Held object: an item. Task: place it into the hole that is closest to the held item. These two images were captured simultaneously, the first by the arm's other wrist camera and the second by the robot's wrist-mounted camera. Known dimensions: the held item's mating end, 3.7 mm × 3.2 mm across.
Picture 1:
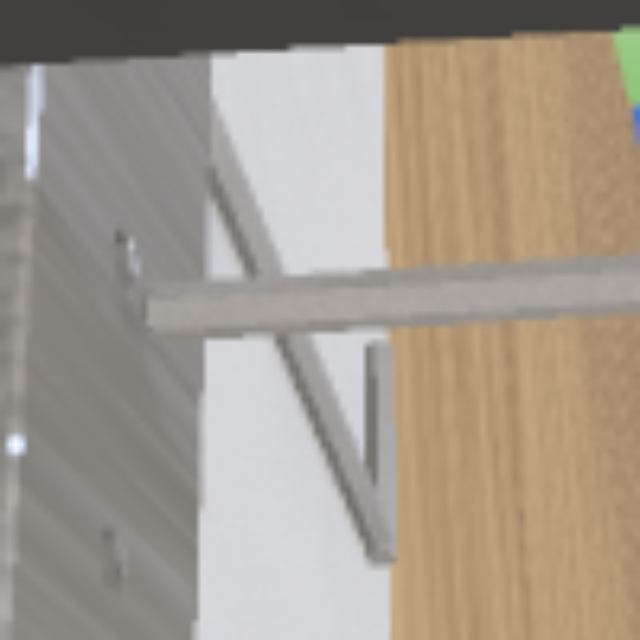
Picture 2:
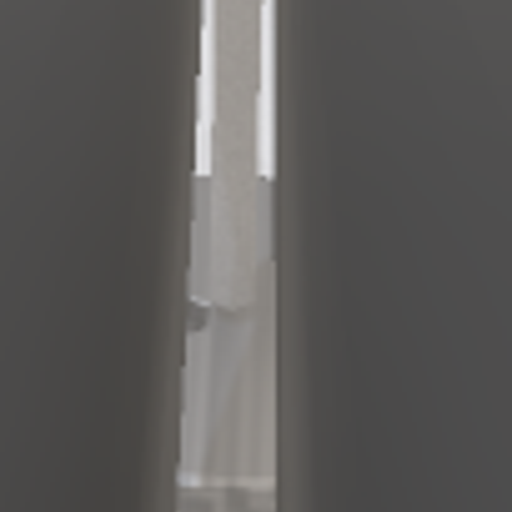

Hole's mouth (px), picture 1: x=125, y=260
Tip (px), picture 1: x=151, y=313
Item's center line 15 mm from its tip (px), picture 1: x=397, y=298
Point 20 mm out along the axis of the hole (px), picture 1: x=450, y=235
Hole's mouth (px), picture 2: x=181, y=314
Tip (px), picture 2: x=231, y=295
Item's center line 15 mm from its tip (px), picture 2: x=235, y=118
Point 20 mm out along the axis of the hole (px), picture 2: x=179, y=77
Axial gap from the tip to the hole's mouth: 1.6 mm
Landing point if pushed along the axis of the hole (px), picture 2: x=231, y=313
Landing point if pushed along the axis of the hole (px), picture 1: x=125, y=315
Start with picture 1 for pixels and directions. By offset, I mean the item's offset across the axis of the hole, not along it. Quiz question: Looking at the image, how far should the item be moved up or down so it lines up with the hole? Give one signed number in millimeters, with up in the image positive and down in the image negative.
+3.3 mm
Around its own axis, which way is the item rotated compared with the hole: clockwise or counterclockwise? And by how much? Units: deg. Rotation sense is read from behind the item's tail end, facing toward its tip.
Can't tell exactly from this view: probably between 12 degrees clockwise and 19 degrees counterclockwise. I'd look again from closer, or from another side.
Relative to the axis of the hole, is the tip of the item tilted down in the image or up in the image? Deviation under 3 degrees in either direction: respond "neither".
neither
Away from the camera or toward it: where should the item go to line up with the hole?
Away from it
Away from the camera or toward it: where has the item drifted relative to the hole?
Toward it
